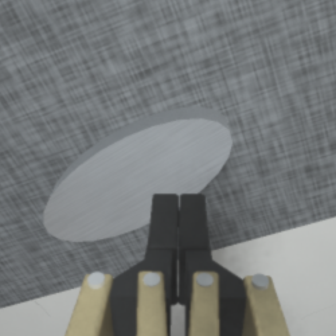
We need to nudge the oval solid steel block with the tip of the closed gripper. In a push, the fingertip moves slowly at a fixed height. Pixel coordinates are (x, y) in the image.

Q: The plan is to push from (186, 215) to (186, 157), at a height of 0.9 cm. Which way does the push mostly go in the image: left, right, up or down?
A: up

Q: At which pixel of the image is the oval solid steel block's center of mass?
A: (133, 178)

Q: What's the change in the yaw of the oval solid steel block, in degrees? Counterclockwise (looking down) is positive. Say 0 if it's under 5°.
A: 28
